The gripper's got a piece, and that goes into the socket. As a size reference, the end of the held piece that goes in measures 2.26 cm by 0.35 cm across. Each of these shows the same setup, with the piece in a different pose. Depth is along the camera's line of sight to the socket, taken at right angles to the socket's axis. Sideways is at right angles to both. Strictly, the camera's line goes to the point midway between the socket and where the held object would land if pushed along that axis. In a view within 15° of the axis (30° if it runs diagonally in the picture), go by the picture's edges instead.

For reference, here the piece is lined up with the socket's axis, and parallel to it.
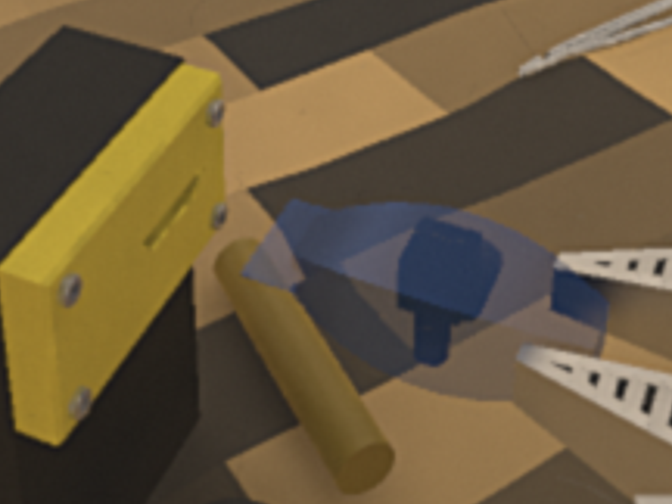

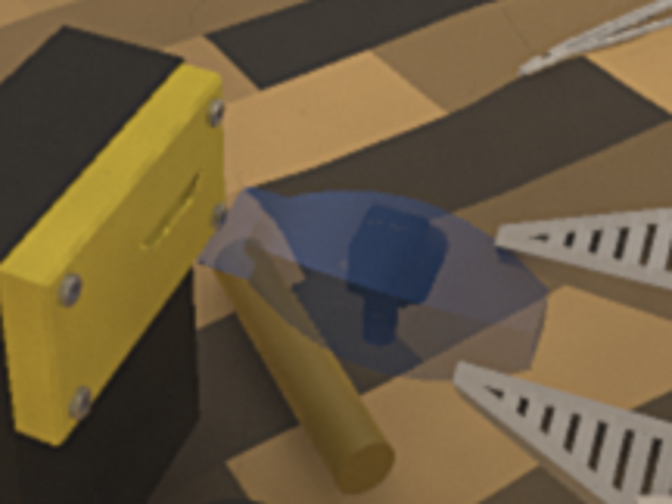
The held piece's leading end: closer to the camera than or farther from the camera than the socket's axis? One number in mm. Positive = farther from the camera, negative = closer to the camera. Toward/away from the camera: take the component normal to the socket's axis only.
6

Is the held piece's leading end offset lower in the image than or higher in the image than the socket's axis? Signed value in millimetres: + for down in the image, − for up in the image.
0

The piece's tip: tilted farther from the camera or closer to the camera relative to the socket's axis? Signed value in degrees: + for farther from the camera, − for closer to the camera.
-3.1

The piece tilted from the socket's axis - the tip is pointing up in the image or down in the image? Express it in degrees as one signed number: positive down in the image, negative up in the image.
0.0
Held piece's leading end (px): [220, 228]
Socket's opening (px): [174, 213]

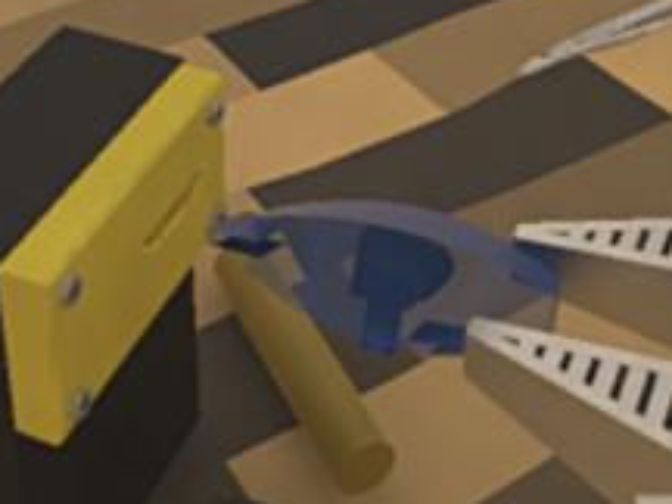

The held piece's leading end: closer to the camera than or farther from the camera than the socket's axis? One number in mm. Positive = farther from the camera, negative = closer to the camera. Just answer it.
0

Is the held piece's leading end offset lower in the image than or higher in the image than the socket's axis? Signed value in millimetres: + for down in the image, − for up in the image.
0

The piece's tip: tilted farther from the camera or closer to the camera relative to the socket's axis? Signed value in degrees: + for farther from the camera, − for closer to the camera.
-2.3

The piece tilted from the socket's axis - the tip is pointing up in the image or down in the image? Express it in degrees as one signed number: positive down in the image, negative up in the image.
2.7
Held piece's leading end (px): [223, 227]
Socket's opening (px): [174, 213]

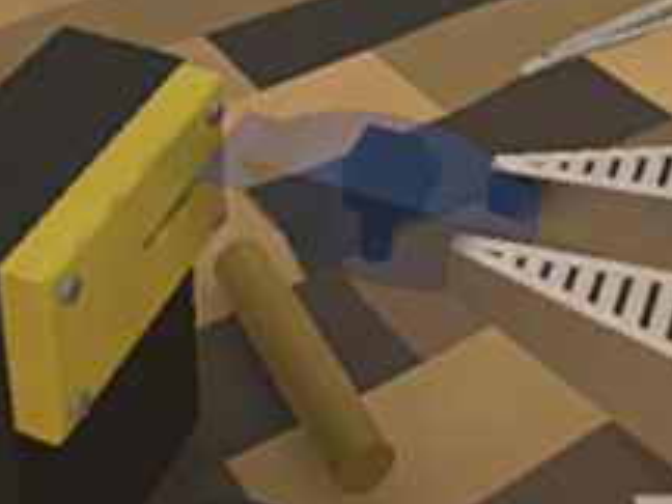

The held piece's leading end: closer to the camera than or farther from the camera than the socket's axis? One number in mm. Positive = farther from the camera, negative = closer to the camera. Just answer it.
7

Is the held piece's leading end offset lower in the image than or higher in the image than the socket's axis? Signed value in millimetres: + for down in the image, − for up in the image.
-14

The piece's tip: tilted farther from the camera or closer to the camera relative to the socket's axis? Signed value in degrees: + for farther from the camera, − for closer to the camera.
0.0

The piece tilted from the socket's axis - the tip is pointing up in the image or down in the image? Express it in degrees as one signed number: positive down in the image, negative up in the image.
0.0
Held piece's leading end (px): [220, 148]
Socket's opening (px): [174, 213]

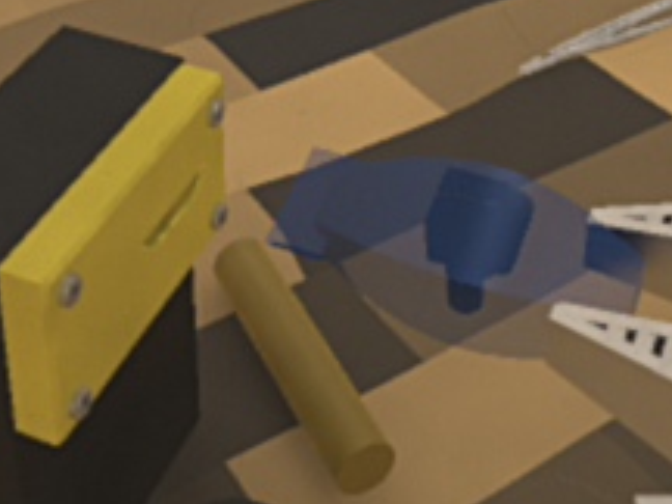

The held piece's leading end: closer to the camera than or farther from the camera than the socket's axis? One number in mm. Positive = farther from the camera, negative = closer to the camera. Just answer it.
-8

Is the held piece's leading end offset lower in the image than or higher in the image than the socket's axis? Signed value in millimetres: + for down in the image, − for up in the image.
-9

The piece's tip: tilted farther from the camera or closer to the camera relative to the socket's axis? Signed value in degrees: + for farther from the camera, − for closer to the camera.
-0.4

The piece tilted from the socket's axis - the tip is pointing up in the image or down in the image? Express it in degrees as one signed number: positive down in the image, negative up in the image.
-0.2
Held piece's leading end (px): [290, 198]
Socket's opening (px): [174, 213]

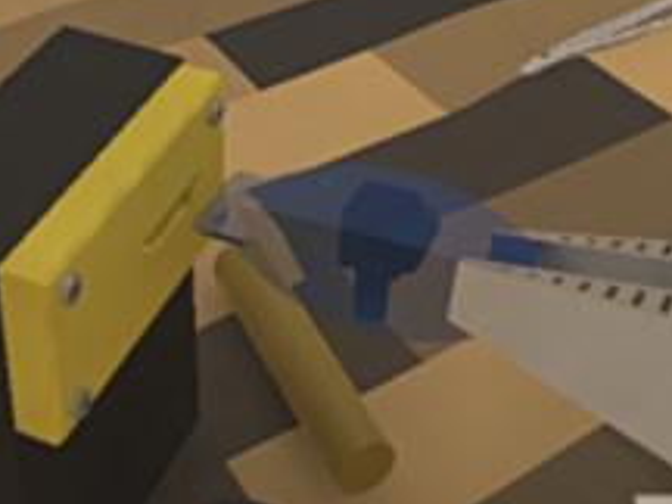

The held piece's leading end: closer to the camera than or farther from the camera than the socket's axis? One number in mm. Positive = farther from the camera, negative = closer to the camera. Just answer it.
4

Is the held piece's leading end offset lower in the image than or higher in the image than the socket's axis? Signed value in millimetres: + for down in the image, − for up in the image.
-4

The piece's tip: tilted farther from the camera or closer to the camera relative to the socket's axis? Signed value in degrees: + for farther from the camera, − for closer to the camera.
-2.2

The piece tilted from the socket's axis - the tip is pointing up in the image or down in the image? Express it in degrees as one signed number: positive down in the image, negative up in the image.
2.1
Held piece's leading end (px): [212, 204]
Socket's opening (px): [174, 213]

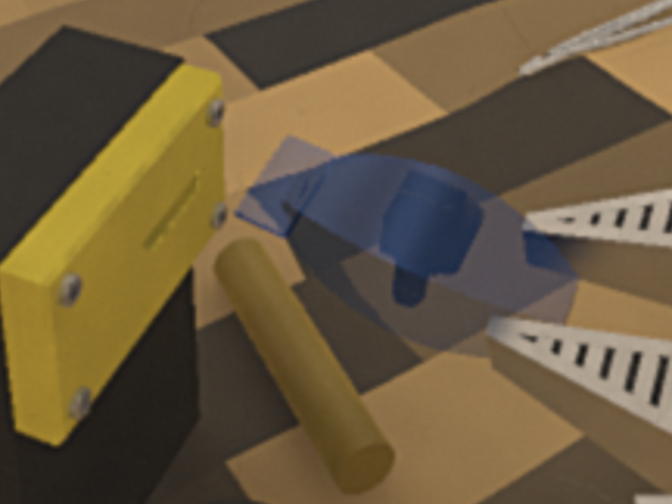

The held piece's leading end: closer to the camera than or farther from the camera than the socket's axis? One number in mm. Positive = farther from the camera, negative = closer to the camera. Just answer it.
7

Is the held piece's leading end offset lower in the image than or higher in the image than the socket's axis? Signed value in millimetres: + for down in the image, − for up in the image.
-11

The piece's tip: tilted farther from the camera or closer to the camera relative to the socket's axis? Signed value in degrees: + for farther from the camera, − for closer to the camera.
-4.1

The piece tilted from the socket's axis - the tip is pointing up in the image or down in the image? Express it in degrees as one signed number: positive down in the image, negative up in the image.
-7.1
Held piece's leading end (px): [260, 178]
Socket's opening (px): [174, 213]

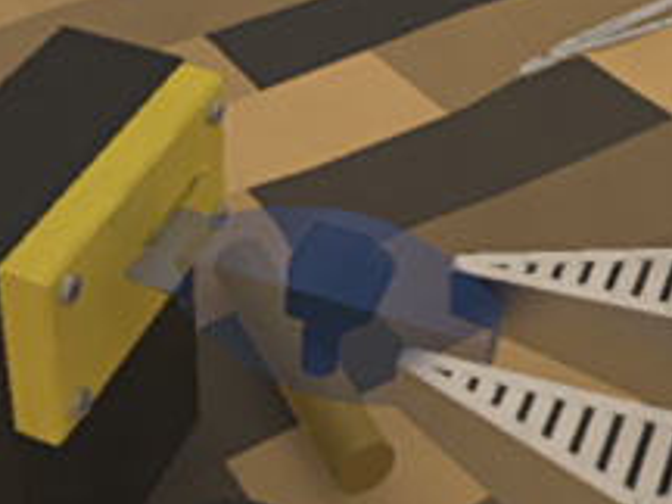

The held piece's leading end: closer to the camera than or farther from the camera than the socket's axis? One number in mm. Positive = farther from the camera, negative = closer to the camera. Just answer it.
-15

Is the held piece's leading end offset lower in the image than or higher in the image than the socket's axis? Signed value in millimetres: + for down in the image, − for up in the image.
7

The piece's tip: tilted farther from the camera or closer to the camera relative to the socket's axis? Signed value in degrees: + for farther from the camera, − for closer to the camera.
-2.4

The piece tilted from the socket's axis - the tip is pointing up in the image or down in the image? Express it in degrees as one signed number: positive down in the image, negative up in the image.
1.4
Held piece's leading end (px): [151, 247]
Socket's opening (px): [174, 213]
